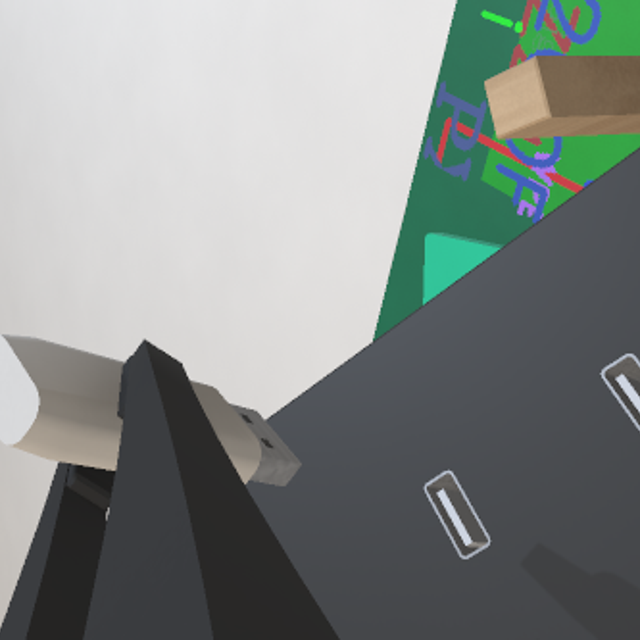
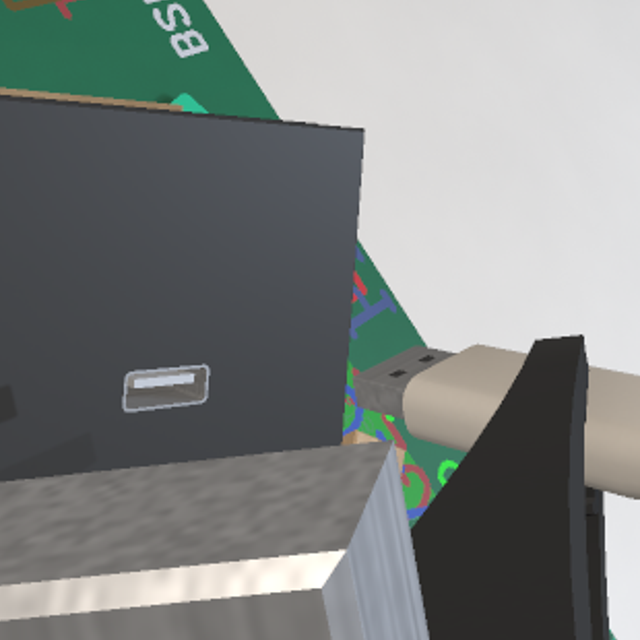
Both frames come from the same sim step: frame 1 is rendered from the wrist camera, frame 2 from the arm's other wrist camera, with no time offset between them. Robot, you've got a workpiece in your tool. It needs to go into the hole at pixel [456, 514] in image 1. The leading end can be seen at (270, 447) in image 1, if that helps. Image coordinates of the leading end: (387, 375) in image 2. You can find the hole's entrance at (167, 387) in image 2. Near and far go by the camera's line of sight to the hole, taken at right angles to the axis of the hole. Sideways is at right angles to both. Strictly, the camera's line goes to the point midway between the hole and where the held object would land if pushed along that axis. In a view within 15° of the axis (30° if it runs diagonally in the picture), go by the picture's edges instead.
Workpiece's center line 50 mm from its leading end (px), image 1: (21, 391)
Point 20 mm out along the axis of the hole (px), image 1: (399, 506)
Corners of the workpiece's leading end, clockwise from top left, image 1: (256, 409), (303, 464), (285, 487), (239, 432)
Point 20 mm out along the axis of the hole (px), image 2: (238, 414)
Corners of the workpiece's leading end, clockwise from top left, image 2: (350, 376), (416, 344), (421, 373), (356, 407)
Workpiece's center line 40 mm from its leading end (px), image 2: (615, 429)
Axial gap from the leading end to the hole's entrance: 37 mm
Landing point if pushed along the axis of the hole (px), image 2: (243, 334)
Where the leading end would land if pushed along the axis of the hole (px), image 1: (387, 469)
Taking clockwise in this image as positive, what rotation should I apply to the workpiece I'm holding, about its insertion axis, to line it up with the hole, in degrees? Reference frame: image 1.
+17°
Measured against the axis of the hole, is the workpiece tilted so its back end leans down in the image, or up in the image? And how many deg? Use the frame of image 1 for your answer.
Up, 1°
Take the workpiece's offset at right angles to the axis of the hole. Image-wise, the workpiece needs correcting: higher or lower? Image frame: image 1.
Lower
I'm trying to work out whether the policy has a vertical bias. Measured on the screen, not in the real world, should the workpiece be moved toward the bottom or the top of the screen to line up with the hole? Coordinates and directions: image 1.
Bottom
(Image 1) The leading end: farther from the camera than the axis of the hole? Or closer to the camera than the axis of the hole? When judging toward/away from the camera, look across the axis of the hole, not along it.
Farther
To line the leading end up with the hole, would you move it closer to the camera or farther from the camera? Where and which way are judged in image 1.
Closer
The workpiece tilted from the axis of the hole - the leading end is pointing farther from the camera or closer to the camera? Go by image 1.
Closer
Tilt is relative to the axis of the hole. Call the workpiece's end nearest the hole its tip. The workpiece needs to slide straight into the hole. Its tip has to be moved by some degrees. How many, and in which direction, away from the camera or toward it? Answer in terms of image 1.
2 degrees, away from the camera.
